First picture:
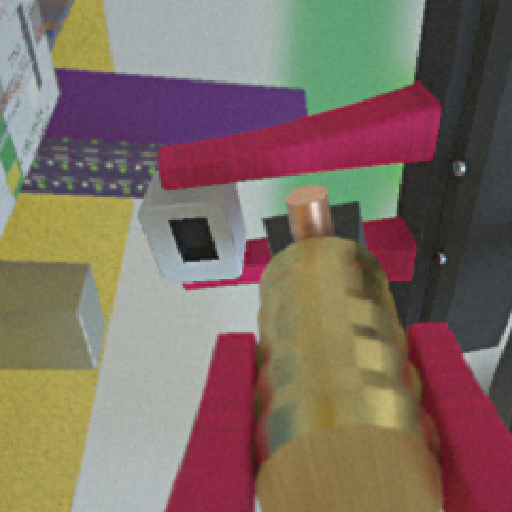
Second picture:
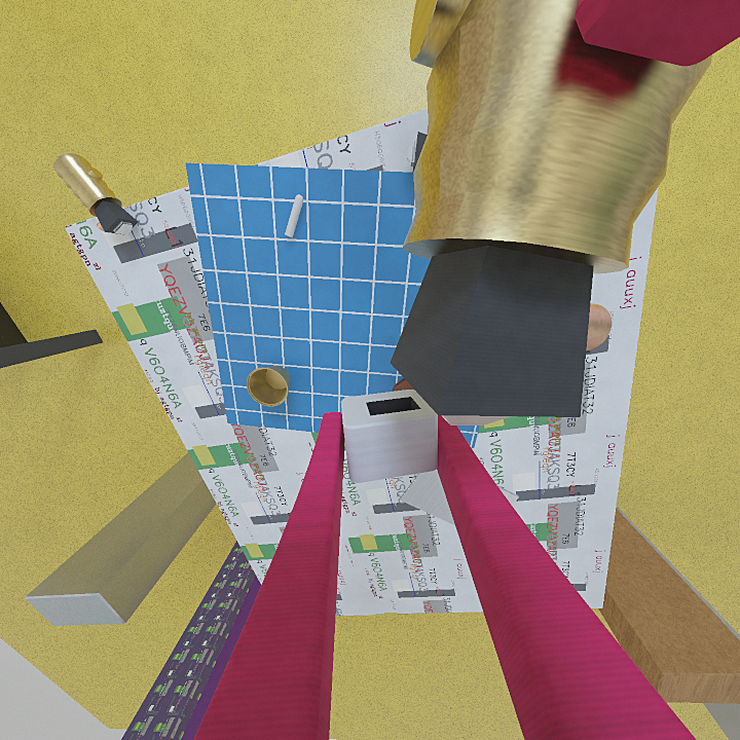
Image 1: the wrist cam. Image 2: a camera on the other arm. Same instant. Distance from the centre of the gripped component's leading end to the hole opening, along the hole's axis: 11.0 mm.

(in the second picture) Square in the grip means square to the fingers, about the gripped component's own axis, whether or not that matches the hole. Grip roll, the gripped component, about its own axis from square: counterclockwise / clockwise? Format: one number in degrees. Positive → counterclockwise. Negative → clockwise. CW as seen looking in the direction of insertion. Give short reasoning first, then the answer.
Across its tip, its midline runs from (445, 419) to (475, 419)
Square in the fingers, that would run from (444, 418) to (476, 421)
So it's rolled about 9° counterclockwise
Final answer: 9
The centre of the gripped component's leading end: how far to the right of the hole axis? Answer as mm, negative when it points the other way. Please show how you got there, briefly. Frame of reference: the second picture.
Tip at (460, 419), hole at (392, 405)
Gap along the axis ≈ 11.0 mm
Pushed straight in, it lands at (459, 468)
Its miss has a component of 61.8 px right
Scale that way ≈ 3.81 px/mm
Offset = 61.8 / 3.81 = 16.2 mm
Final answer: 16.2
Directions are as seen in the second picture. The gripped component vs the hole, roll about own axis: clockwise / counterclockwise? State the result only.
Counterclockwise
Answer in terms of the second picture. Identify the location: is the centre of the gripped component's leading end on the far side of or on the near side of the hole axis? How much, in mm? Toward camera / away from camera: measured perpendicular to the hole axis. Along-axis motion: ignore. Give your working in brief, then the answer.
The second picture: tip at (460, 419), hole at (392, 405)
The first picture: tip at (317, 239), hole at (194, 240)
Let g be the gap along the axis, d the offset away from the second picture's camera, and s the offset to the right in the second picture
s ≈ 16.2 mm
In the second picture it looks -3.3 mm out along the axis: 0.92 g + 0.4 d - 0.04 s = -3.3
In the first picture it looks 29.6 mm across the axis (right is positive): -0.99 d - 0.12 s = 29.6
Solving: g = 11.0 mm, d = -31.9 mm
Final answer: Near side, 31.9 mm
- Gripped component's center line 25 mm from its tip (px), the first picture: (324, 294)
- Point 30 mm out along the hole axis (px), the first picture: (174, 320)
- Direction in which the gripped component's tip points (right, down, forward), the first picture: [-0.05, -0.50, 0.87]
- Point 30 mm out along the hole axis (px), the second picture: (386, 312)
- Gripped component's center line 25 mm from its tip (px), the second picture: (496, 283)
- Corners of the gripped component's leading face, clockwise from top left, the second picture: (439, 414), (469, 414), (482, 425), (450, 425)
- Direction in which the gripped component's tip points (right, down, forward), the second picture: [-0.13, 0.94, 0.30]
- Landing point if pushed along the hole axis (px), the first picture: (316, 213)
